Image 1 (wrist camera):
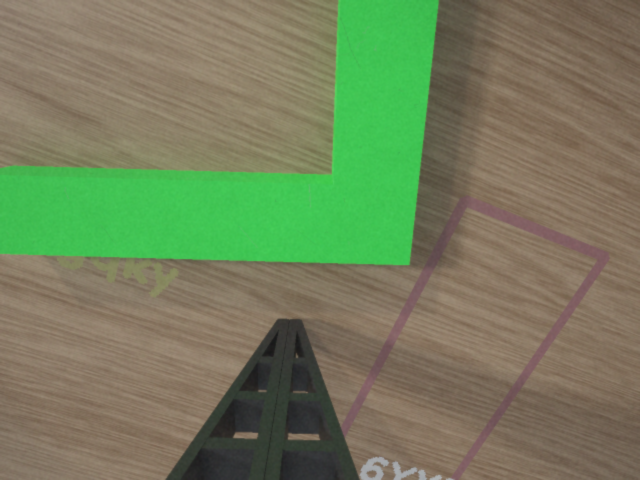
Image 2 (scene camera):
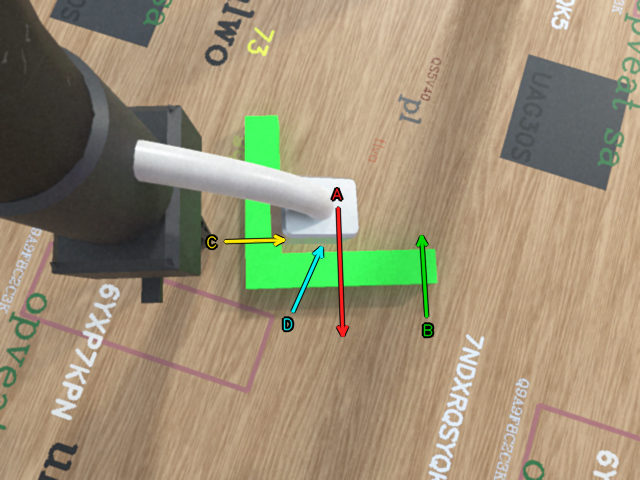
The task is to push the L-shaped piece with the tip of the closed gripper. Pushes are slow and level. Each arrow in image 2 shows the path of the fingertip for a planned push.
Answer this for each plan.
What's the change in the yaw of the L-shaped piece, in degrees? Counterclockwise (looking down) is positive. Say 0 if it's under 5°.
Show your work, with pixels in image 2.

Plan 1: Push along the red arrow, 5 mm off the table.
Center of mass: (306, 232)
Path: (338, 208) to (342, 335)
Looking along the push, its line passes 25 mm left of the center of mass.
Pushing on the left turns it clockwise.
Answer: -23
